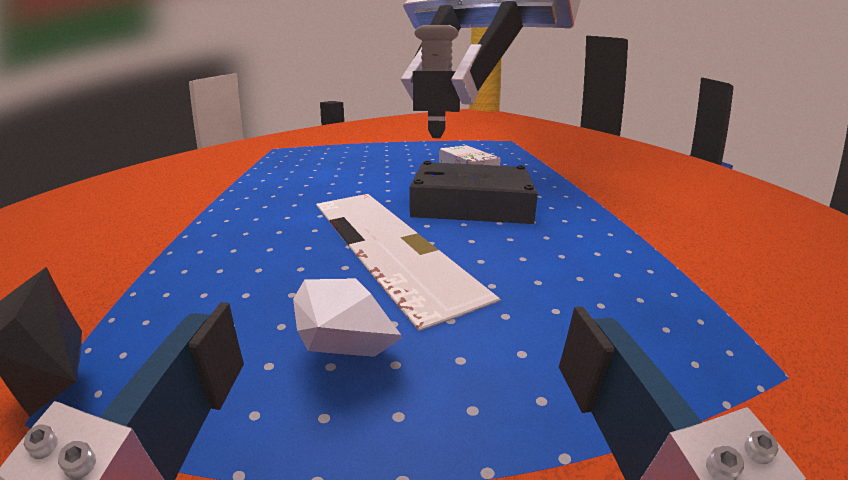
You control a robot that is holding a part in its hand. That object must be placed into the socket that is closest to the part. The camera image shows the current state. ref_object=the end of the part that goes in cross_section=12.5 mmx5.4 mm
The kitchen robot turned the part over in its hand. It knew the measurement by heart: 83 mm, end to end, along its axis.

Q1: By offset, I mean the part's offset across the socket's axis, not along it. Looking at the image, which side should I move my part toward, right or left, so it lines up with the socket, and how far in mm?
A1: Left, 2 mm
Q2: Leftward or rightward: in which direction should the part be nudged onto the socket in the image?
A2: Leftward
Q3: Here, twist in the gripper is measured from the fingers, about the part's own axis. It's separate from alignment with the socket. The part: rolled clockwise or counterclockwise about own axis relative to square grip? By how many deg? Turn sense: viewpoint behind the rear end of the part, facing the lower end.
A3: Hard to tell from this view: probably between 20° counterclockwise and 48° counterclockwise. A closer look or another angle would help.
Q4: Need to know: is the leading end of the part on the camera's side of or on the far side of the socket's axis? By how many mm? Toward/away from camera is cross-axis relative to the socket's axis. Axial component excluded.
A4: Hard to tell from this view: somewhere between 1 mm to the camera's side and 10 mm to the far side. I'd look again from closer, or from another side.
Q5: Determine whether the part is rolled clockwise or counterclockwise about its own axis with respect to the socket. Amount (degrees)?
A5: Unclear from this view: probably between 24° clockwise and 4° counterclockwise. I'd look again from closer, or from another side.
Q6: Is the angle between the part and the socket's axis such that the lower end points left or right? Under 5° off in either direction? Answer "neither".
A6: neither
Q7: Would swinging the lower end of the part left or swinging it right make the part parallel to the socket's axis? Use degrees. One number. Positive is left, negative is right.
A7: 0
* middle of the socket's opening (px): (434, 173)
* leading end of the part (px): (436, 137)
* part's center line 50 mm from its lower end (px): (436, 70)
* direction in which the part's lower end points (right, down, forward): [0.01, 0.90, 0.43]
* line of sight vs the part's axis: 79°
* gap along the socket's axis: 25 mm
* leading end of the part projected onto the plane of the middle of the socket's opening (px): (436, 169)
